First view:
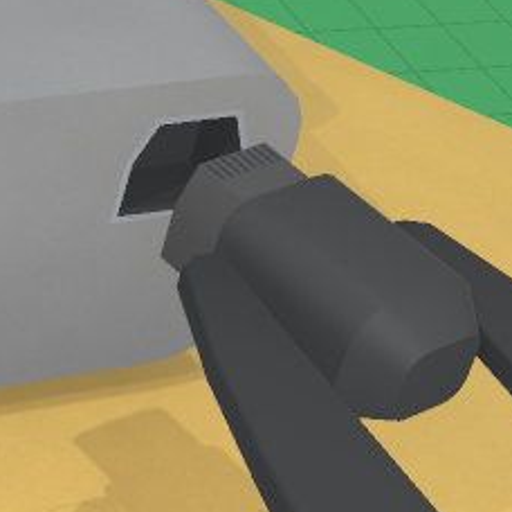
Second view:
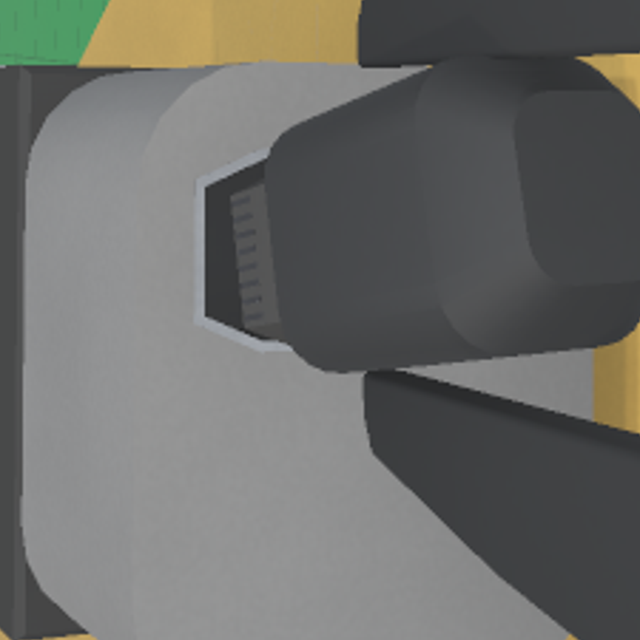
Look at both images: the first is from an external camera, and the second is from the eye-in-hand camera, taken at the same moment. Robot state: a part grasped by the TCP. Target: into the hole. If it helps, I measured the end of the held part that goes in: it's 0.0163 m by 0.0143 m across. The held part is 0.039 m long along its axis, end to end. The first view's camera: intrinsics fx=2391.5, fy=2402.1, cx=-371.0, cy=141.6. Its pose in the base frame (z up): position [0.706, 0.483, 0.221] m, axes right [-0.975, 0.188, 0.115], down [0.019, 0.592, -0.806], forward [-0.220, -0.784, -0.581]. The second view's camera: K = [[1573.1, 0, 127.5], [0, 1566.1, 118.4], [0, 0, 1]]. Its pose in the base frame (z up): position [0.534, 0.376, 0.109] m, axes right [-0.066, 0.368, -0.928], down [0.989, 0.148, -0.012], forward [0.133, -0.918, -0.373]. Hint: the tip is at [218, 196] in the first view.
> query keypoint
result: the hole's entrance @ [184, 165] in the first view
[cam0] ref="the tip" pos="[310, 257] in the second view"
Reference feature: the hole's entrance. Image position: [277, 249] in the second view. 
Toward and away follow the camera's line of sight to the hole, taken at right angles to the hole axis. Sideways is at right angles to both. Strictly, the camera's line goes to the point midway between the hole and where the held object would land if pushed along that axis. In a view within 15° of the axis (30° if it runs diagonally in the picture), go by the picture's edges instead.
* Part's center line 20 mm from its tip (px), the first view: [326, 286]
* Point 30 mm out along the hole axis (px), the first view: [306, 309]
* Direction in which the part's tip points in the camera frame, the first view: [-0.51, -0.55, 0.66]
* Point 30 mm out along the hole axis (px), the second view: [463, 279]
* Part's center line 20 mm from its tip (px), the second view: [434, 225]
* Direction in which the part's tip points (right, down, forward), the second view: [-0.36, 0.20, 0.91]
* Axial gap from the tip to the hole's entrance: 8.2 mm
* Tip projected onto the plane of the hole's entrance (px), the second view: [267, 250]
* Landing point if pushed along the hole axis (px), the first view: [186, 158]
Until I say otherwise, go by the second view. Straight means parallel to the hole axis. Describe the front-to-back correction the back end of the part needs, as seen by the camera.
Leaning away from the camera
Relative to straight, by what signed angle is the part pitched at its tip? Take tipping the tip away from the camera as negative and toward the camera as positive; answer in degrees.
-2°
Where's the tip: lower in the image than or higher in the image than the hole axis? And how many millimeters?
0.3 mm lower
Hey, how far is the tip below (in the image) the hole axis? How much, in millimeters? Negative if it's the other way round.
0.3
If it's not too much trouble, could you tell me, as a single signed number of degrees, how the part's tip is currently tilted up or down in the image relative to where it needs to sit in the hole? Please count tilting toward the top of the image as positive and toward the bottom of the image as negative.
-11°
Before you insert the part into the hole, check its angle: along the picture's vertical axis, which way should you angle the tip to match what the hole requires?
Up
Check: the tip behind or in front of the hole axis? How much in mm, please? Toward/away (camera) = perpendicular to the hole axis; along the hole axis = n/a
1.1 mm in front
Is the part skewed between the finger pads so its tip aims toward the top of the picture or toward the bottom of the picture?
Down
